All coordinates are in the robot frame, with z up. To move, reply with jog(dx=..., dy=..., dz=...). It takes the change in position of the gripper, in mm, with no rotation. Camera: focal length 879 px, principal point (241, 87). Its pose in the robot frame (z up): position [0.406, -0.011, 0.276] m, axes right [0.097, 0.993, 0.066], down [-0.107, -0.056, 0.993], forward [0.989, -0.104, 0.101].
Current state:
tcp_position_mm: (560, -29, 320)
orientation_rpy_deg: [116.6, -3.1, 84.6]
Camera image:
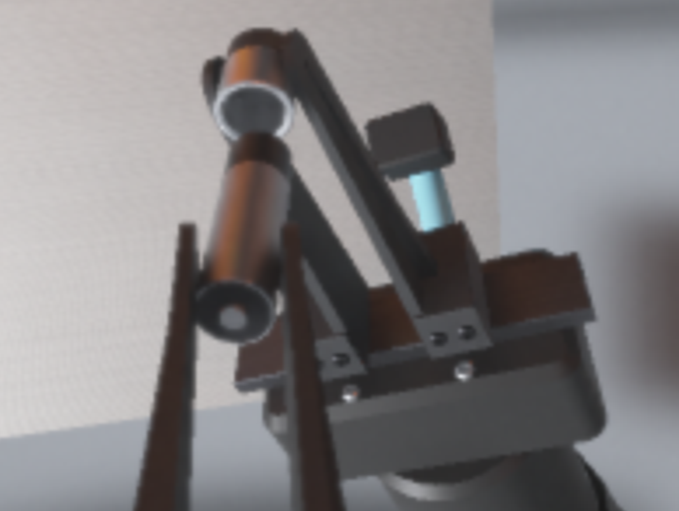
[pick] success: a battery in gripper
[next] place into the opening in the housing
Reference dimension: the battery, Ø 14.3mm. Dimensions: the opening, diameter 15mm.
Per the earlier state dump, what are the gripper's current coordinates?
(560, -29, 320)

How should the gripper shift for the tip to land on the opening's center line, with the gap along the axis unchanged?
jog(dx=0, dy=-3, dz=0)

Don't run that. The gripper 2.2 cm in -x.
jog(dx=-22, dy=0, dz=0)
